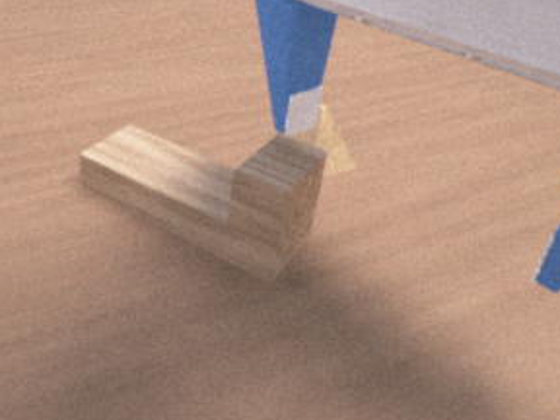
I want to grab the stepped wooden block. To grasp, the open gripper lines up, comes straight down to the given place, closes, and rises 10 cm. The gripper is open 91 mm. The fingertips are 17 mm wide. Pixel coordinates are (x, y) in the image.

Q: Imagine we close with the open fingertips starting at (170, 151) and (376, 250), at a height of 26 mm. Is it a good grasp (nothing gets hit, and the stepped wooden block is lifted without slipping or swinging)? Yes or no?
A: Yes
